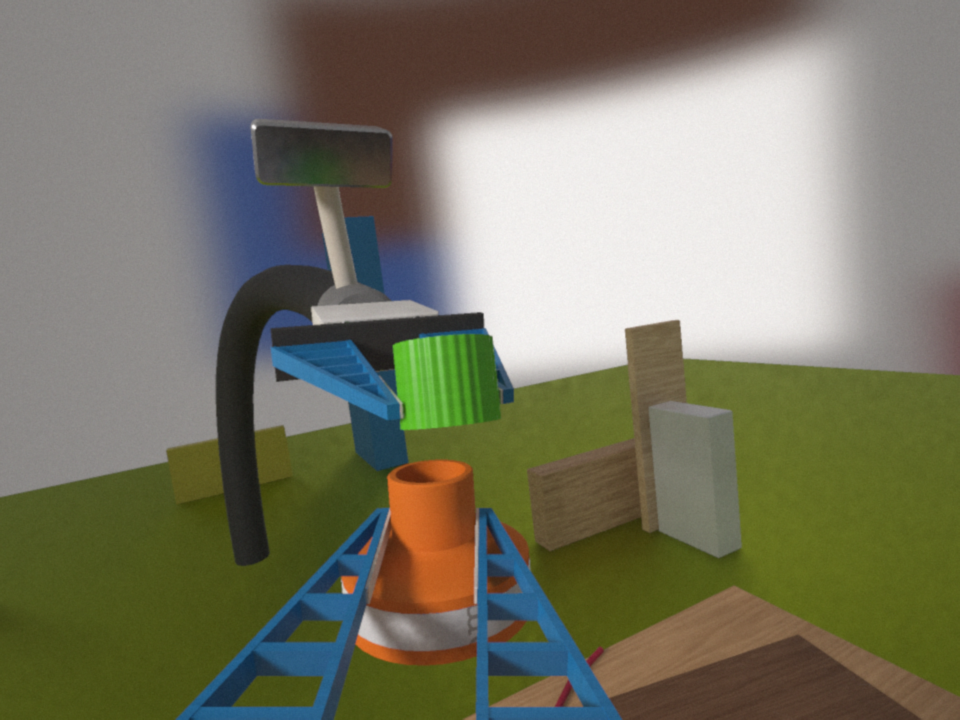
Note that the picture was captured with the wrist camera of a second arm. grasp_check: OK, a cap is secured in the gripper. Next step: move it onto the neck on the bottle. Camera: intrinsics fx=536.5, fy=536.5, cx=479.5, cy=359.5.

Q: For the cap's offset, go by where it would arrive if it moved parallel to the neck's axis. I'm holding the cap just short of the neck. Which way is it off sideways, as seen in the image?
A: Right.
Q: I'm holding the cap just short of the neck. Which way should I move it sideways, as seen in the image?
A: Left.
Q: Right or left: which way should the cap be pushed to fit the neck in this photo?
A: It should be pushed to the left.
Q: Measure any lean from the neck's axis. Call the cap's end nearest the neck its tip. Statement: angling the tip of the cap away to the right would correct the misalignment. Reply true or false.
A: false
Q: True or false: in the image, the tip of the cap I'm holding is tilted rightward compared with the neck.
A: True
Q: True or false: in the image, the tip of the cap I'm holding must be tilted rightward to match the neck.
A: False
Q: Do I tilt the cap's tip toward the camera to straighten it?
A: No.
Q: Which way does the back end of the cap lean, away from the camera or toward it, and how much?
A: Away from the camera, 10 degrees.
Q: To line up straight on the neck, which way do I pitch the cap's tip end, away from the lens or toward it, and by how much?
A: Away from the lens, 10°
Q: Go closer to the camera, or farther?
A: Closer.
